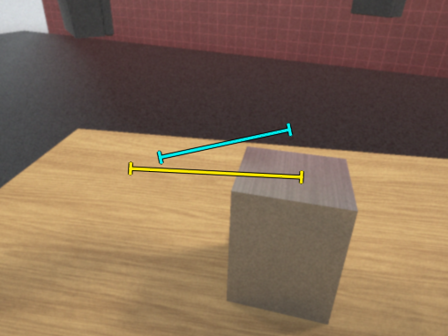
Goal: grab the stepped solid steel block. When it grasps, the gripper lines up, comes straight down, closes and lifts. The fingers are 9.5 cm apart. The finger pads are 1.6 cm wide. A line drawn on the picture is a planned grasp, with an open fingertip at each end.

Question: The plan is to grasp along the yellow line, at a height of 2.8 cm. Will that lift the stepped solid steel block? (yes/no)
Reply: no
